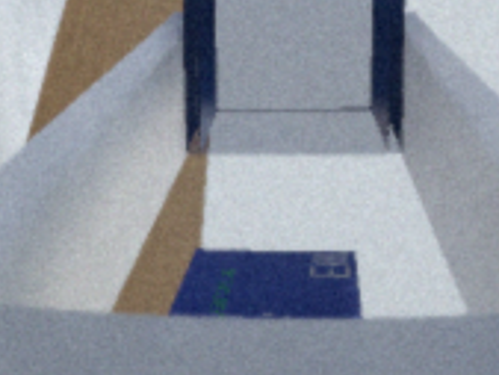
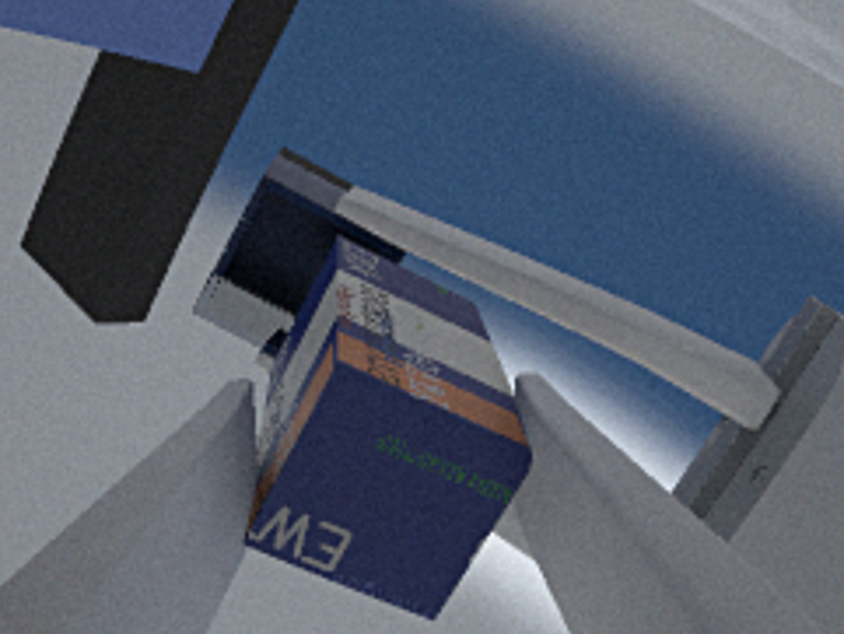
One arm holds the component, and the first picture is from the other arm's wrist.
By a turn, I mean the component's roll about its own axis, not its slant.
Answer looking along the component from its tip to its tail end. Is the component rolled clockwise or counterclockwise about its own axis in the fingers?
counterclockwise
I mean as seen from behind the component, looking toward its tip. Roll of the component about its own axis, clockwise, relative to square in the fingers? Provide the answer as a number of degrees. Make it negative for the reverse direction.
29
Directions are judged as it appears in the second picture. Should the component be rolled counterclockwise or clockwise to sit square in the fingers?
counterclockwise
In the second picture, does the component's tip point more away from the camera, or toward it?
away
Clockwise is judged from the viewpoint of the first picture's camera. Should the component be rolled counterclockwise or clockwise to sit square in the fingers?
clockwise
